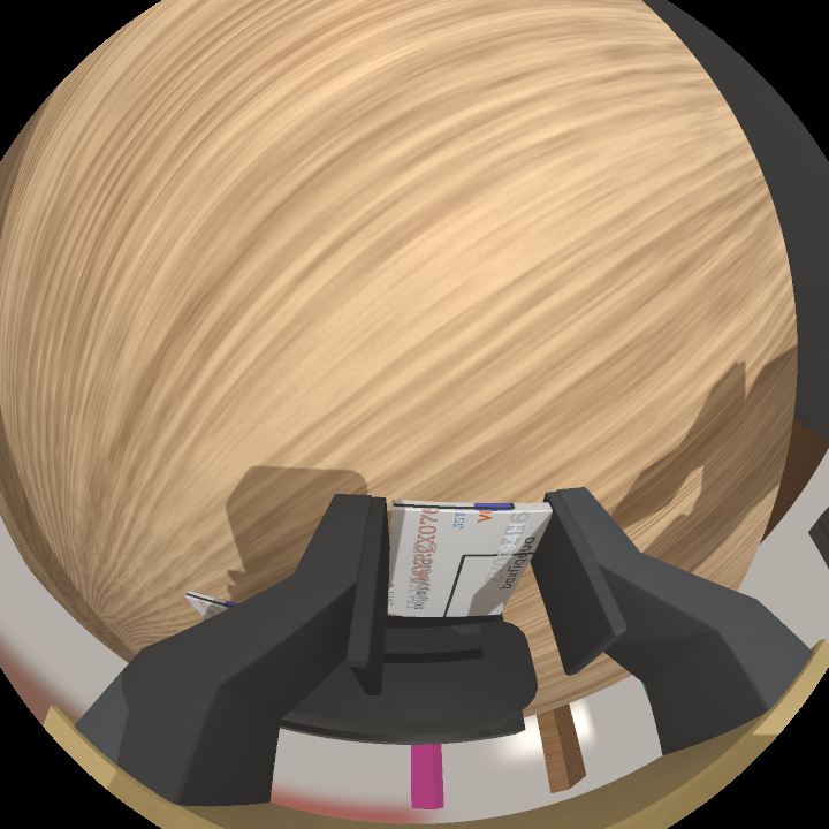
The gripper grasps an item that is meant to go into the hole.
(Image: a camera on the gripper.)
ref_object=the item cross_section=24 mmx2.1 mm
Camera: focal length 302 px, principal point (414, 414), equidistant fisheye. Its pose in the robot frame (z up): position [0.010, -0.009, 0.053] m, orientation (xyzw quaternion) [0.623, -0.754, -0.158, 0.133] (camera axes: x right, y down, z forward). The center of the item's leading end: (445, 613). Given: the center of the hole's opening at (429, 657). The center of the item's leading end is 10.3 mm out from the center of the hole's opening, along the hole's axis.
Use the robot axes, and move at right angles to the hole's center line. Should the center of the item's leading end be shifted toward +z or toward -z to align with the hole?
+z
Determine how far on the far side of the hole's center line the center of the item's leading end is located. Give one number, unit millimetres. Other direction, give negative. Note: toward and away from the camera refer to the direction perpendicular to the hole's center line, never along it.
7
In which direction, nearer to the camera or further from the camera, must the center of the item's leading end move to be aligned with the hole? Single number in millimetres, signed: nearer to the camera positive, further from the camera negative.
7
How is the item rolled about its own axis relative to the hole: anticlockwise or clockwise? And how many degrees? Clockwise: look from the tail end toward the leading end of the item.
0.3° clockwise
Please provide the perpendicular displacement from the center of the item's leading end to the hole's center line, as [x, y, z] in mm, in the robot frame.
[0.5, 3.7, 6.7]
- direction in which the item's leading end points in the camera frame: [-0.07, 0.91, 0.42]
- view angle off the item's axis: 29.2°
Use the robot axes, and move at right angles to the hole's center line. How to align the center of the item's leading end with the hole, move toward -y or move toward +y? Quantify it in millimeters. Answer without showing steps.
4 mm +y
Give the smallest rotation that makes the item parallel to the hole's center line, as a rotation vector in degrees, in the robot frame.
[0, 1, 8]
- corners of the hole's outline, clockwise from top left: (375, 653), (483, 648), (484, 657), (374, 662)
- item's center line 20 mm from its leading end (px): (462, 558)
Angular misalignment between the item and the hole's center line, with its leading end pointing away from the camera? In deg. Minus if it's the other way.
0.6
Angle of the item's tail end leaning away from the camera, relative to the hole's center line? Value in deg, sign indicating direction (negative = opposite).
-0.6
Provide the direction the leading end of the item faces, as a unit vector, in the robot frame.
[-0.97, 0.26, -0.01]
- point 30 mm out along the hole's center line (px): (424, 593)
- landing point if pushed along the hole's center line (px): (444, 632)
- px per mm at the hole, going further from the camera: 3.8
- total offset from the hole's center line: 8 mm
